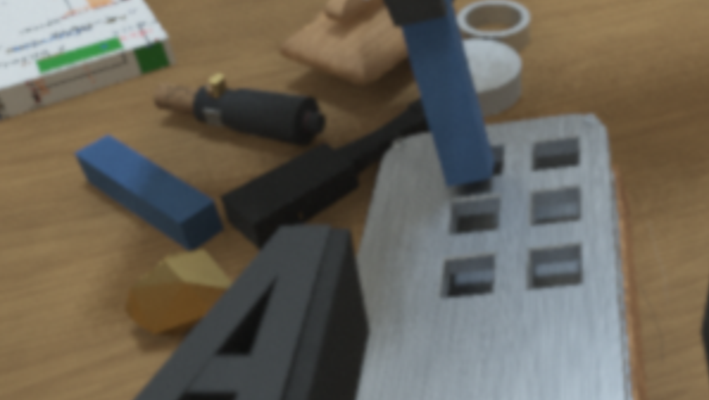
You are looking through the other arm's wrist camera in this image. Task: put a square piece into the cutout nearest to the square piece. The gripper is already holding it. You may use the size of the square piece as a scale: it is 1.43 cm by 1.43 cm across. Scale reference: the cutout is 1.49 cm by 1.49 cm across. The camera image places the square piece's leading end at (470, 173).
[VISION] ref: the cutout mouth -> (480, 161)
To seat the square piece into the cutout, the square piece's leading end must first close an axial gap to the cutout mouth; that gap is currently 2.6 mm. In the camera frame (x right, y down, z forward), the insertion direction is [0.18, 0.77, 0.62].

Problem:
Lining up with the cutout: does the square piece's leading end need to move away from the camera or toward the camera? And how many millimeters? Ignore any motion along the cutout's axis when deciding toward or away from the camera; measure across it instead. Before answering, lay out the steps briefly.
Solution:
Tip at (470, 173), cutout at (480, 161)
Gap along the axis ≈ 2.6 mm
Pushed straight in, it lands at (472, 179)
Its miss has a component of 14.7 px toward the camera
Scale that way ≈ 1.9 px/mm
Offset = 14.7 / 1.9 = 7.7 mm
Answer: away, 7.7 mm
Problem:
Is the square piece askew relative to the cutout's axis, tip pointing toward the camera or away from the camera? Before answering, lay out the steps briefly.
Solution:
If it were straight, the square piece would be seen about 52° from end-on
It's seen about 69° from end-on
Its back end leans 69 - 52 = 17° away from the camera, so its tip points toward the camera
Answer: toward
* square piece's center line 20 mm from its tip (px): (455, 115)
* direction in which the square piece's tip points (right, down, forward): [0.22, 0.91, 0.36]
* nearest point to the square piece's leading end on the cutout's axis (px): (478, 156)
